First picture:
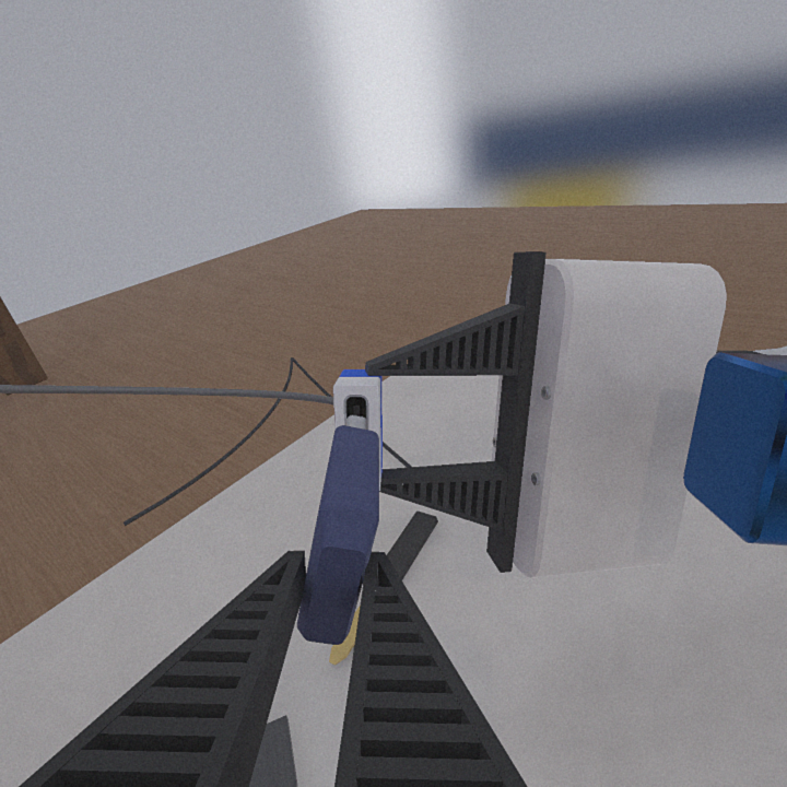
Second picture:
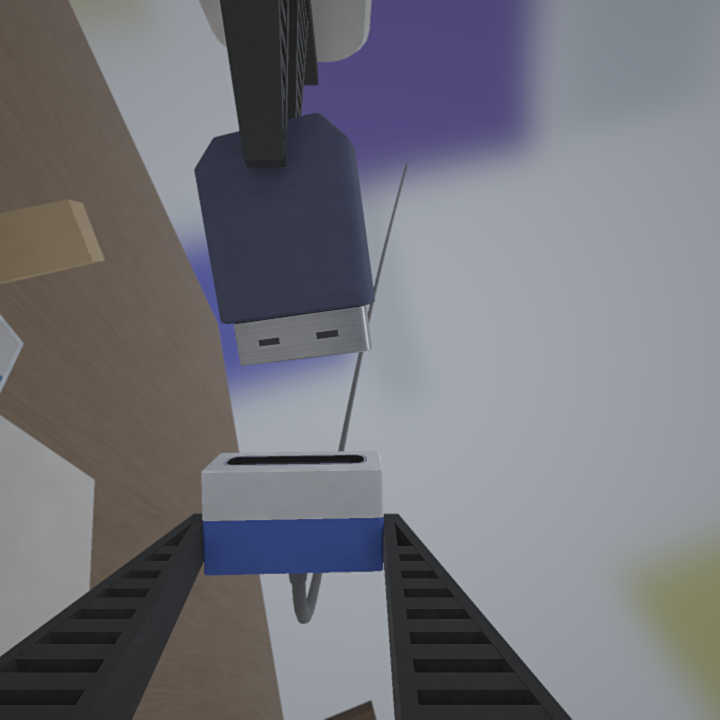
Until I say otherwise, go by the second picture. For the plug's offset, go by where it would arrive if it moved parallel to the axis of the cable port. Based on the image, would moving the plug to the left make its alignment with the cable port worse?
No

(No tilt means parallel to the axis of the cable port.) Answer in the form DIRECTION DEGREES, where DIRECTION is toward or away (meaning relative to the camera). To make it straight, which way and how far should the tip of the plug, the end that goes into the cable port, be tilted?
toward 2

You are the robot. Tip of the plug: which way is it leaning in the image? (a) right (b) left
a

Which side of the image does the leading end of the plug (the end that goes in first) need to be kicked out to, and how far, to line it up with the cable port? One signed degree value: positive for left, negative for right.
8°

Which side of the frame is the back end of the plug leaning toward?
Left
